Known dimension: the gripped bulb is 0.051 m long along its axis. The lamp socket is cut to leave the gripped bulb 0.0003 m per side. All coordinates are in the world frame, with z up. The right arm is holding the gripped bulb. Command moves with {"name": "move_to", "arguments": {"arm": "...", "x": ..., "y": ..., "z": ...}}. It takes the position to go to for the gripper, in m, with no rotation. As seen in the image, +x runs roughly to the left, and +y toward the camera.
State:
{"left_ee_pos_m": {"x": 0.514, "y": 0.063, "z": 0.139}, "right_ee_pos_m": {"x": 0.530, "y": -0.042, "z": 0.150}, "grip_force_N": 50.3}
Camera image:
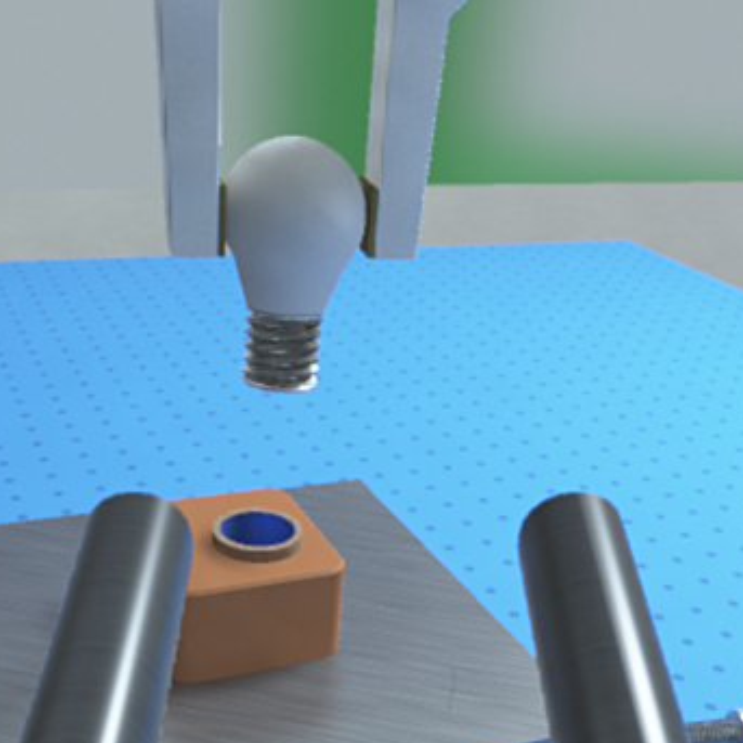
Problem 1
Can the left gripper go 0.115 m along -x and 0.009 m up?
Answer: {"name": "move_to", "arguments": {"arm": "left", "x": 0.399, "y": 0.063, "z": 0.148}}
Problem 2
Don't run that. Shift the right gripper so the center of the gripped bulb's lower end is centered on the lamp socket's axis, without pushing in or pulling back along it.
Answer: {"name": "move_to", "arguments": {"arm": "right", "x": 0.533, "y": -0.040, "z": 0.150}}
